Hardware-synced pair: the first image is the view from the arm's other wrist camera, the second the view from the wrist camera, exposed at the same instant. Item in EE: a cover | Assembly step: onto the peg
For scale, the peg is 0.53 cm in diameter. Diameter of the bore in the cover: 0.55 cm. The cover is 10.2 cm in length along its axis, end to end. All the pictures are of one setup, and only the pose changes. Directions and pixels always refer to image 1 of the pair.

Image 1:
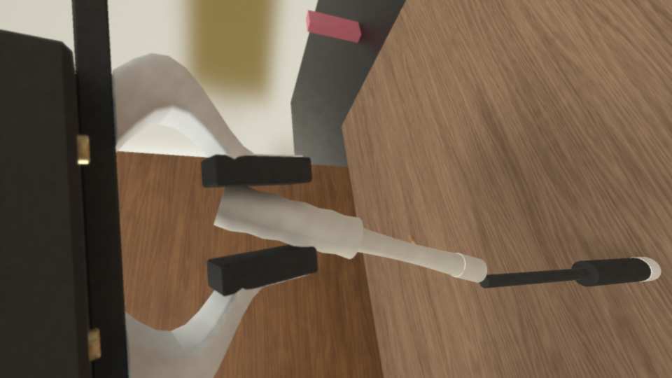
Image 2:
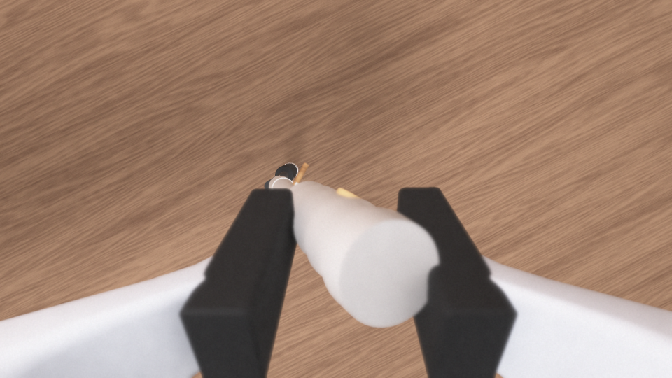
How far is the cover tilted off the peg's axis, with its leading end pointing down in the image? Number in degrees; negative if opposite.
+13.6
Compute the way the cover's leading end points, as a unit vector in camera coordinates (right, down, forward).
[0.91, 0.28, 0.31]

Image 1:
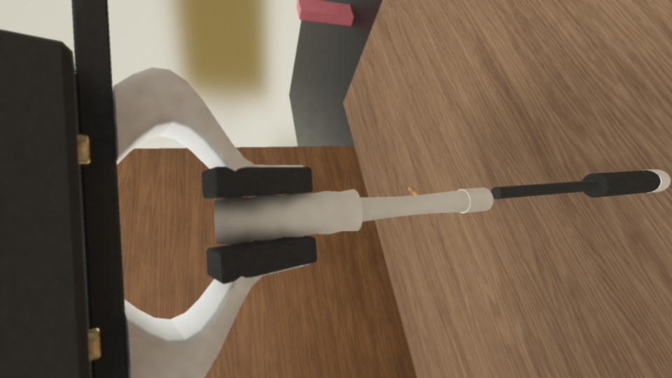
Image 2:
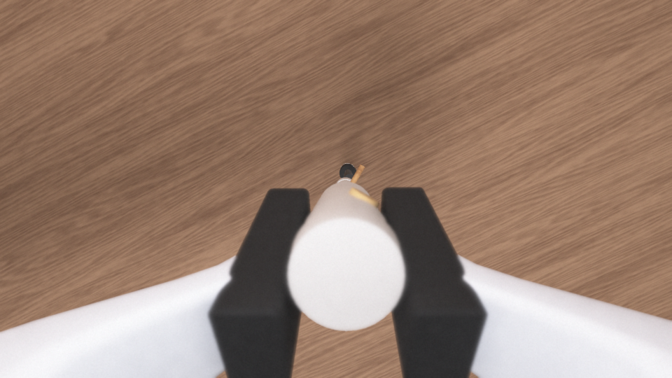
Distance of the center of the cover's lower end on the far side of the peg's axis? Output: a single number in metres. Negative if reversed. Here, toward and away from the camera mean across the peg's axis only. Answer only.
-0.0029
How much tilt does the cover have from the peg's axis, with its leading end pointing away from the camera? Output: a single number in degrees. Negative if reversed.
0.0
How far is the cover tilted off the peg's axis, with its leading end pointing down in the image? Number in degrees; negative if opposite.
0.0
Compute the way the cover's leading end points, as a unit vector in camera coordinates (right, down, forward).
[0.95, -0.06, 0.31]

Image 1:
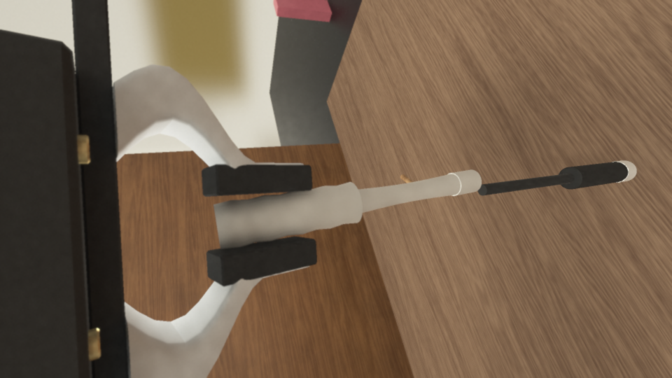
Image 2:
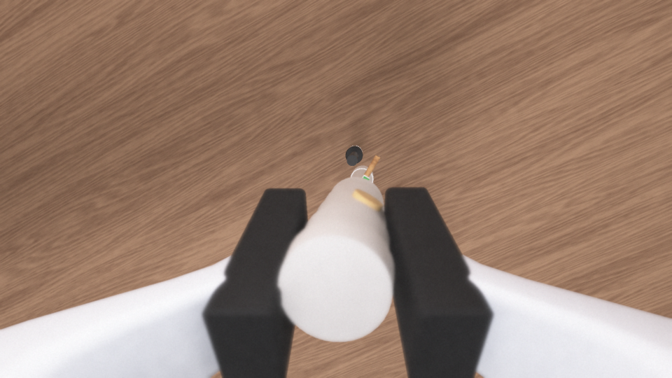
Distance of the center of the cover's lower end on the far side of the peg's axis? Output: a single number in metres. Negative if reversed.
-0.0066
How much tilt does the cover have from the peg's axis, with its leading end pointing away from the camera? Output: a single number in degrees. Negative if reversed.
+1.1
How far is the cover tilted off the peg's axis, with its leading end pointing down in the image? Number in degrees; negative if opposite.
-2.7
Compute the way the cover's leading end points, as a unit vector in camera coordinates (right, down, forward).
[0.91, -0.14, 0.38]

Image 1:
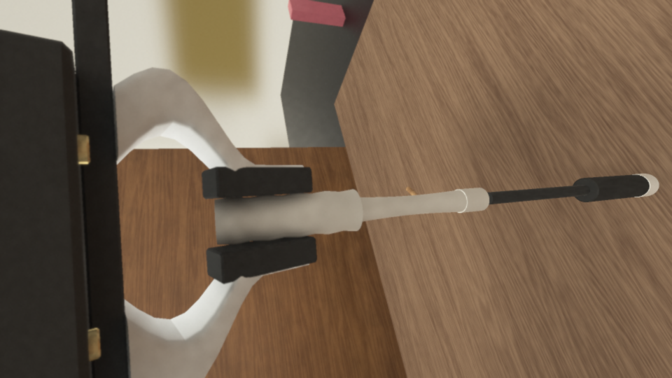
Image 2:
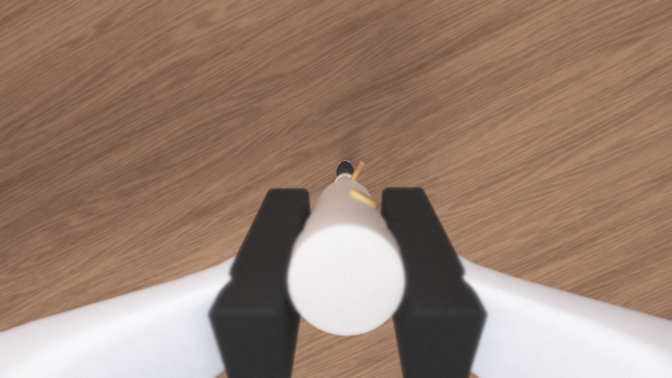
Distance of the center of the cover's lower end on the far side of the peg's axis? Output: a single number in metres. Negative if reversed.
0.0000
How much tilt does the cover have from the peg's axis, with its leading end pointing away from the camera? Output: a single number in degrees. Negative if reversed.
0.0
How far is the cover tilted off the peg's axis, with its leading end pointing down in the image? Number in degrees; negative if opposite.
0.0
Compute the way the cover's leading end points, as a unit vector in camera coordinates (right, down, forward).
[0.94, -0.06, 0.34]

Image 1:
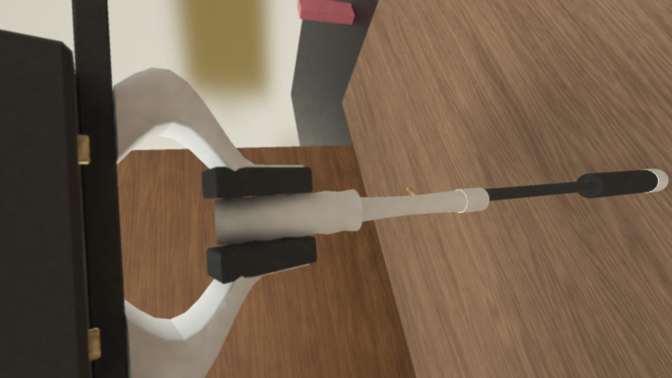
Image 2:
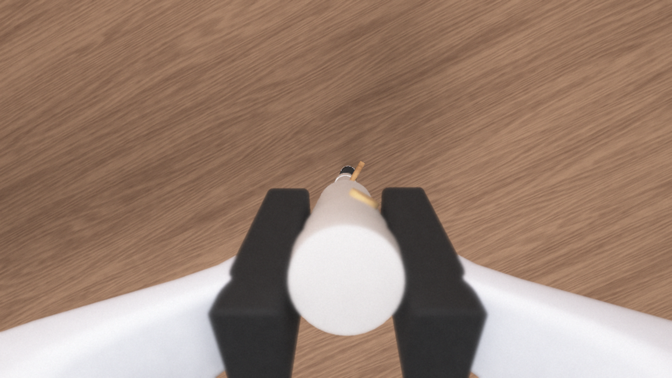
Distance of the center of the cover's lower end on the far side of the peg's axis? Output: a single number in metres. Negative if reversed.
+0.0002
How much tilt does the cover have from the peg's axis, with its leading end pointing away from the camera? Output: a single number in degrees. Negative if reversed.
+2.1
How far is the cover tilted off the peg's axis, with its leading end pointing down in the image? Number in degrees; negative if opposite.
+0.3
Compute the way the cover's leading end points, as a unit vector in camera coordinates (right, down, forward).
[0.94, -0.06, 0.34]
